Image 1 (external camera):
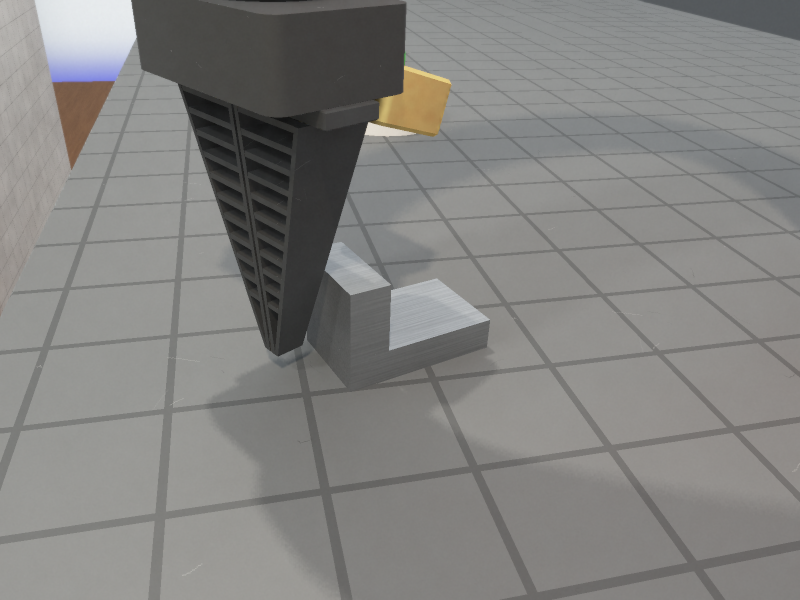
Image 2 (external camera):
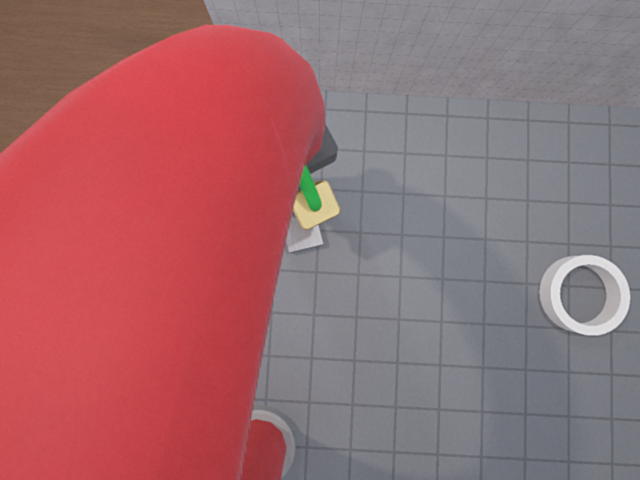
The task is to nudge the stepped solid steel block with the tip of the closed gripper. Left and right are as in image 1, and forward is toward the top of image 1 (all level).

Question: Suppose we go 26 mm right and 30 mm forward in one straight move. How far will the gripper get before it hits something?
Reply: About 6 mm
